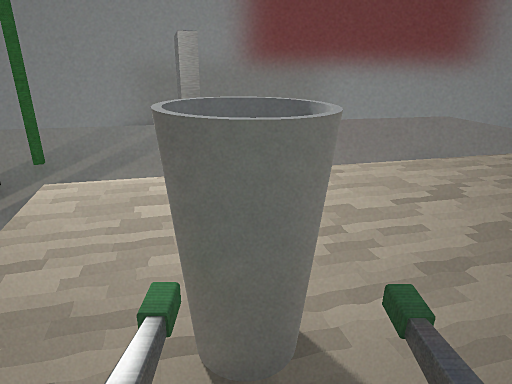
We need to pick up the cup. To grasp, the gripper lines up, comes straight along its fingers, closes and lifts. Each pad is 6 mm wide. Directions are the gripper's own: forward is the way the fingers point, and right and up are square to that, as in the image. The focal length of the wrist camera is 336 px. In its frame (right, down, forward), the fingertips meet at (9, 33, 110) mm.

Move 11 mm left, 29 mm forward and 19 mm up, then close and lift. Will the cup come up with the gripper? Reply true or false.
true

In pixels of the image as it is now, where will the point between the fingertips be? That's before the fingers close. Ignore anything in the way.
(249, 204)
